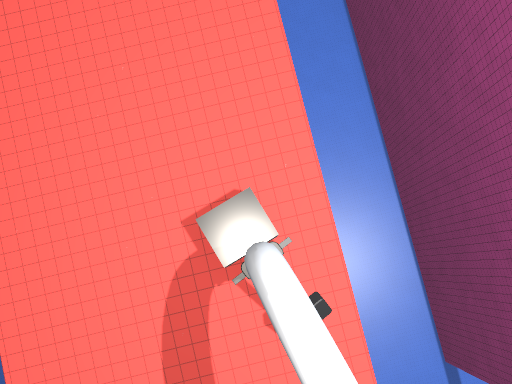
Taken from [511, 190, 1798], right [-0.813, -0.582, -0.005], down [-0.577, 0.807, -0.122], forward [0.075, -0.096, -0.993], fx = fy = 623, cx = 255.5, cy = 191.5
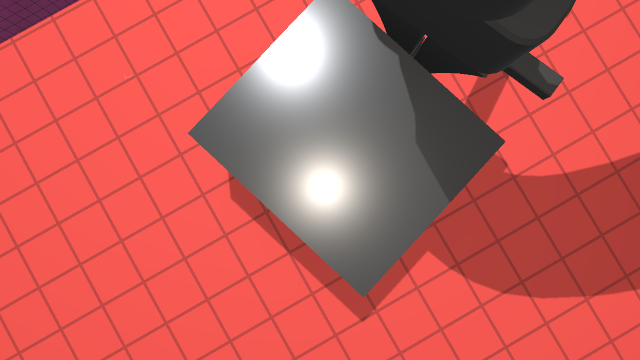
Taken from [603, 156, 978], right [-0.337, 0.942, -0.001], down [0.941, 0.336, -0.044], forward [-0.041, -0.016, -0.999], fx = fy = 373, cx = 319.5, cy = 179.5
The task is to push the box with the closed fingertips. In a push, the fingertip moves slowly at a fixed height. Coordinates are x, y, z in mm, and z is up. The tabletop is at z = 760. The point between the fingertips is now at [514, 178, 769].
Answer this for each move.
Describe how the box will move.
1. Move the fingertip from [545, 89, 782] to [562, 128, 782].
It slides along with almost no turn.
